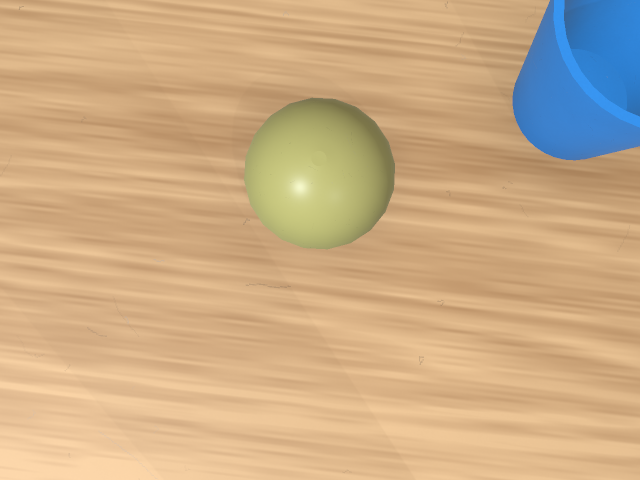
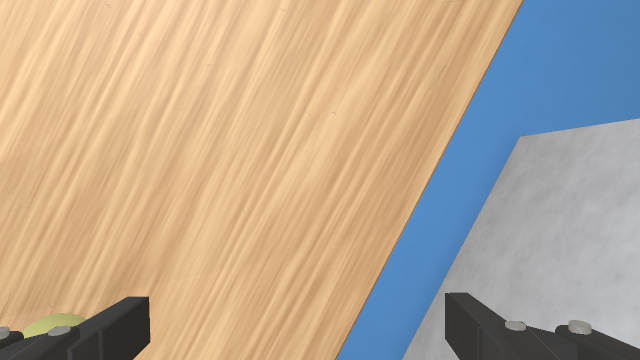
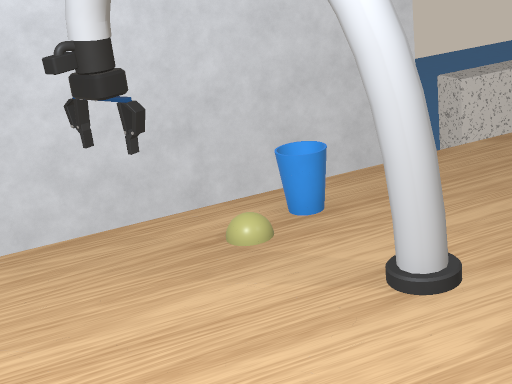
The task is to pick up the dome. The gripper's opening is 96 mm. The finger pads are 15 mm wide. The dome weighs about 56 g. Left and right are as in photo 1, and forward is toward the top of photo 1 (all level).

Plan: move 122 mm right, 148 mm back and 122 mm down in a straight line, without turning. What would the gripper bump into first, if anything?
Nothing
